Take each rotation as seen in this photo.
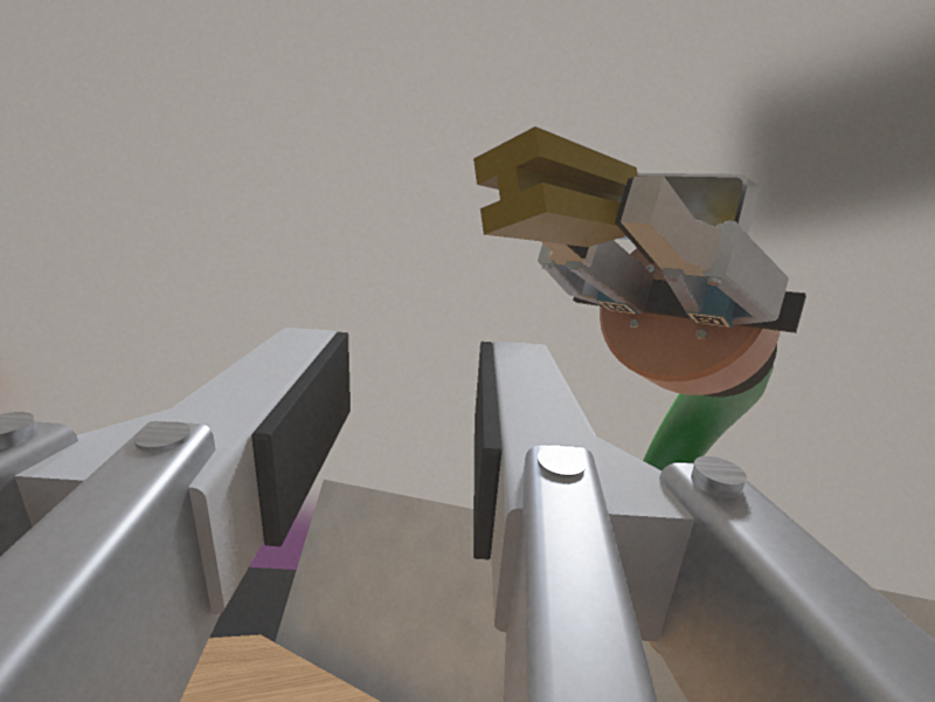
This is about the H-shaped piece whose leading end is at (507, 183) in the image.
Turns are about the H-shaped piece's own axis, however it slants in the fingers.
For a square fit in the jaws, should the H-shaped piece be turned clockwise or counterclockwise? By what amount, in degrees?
clockwise, 16°
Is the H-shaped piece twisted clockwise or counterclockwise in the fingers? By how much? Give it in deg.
counterclockwise, 16°
